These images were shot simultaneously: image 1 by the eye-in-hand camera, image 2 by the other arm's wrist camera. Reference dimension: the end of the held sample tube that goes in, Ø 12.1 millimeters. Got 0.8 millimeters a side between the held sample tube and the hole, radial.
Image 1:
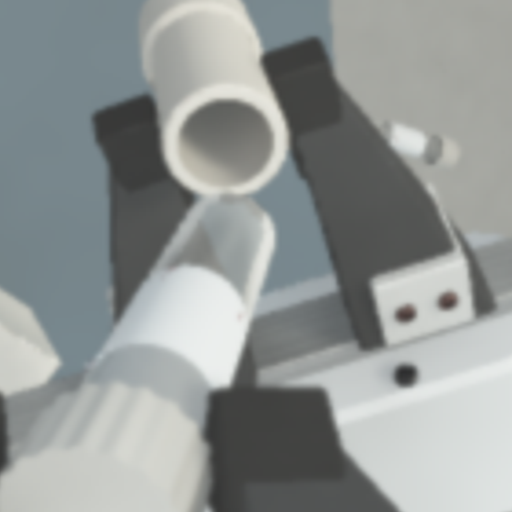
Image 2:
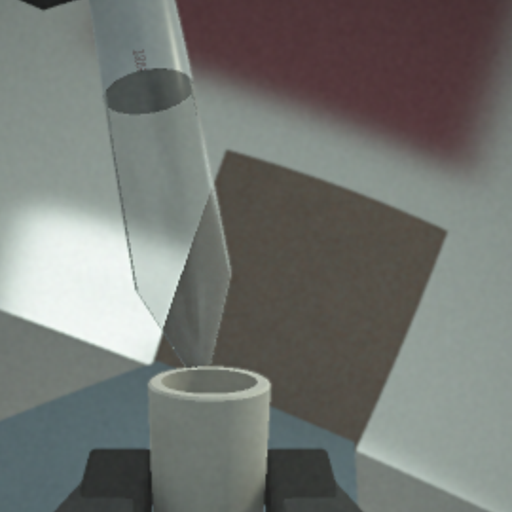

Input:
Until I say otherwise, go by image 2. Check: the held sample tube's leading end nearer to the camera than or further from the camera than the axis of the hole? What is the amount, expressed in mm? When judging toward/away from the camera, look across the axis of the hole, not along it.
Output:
nearer, 9 mm
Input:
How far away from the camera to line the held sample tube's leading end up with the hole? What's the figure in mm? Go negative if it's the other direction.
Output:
9
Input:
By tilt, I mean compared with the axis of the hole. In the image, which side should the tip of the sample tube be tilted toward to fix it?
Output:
Left
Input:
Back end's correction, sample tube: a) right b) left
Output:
a
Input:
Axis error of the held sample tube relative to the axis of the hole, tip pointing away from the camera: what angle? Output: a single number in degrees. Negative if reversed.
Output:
-14.7
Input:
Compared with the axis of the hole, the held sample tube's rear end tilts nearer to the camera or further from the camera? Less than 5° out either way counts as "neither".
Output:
further
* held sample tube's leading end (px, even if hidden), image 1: [239, 212]
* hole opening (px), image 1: [225, 143]
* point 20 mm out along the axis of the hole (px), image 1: [243, 210]
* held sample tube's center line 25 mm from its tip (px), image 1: [210, 275]
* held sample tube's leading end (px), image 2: [198, 366]
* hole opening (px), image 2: [209, 380]
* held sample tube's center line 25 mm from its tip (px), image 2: [164, 178]
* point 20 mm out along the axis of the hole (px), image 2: [210, 237]
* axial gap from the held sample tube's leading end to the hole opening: 4 mm
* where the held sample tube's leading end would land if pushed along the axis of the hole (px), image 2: [198, 398]
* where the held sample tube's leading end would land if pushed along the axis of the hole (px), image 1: [235, 199]
